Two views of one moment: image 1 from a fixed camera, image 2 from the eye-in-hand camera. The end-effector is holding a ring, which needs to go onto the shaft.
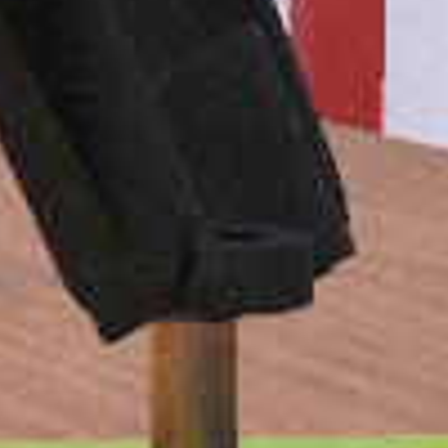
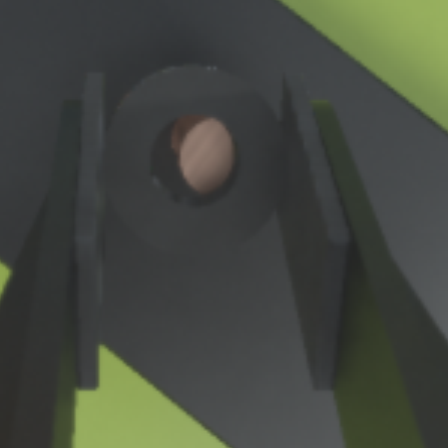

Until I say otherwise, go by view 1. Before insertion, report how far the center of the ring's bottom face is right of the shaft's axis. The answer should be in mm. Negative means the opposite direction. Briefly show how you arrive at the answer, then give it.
Leading end at (219, 301), shaft at (194, 315)
Gap along the axis ≈ 1.3 mm
Pushed straight on, it lands at (219, 312)
Its miss has a component of 24.8 px right
Scale that way ≈ 8.53 px/mm
Offset = 24.8 / 8.53 = 2.9 mm
Answer: 2.9
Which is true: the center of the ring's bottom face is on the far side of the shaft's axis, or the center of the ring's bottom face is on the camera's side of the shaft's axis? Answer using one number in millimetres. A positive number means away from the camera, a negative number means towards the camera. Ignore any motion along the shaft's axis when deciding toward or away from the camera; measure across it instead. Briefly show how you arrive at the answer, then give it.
Leading end at (219, 301), shaft at (194, 315)
Gap along the axis ≈ 1.3 mm
Pushed straight on, it lands at (219, 312)
Its miss has a component of 3.5 px away from the camera
Scale that way ≈ 1.42 px/mm
Offset = 3.5 / 1.42 = 2.5 mm
Answer: 2.5
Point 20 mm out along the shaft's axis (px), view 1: (195, 145)
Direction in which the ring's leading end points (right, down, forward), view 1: [-0.01, 1.00, 0.08]
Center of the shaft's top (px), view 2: (219, 158)
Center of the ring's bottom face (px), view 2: (191, 153)
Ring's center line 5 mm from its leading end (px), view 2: (193, 158)
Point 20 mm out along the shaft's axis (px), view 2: (236, 179)
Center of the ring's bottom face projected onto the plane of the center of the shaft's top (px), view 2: (190, 152)
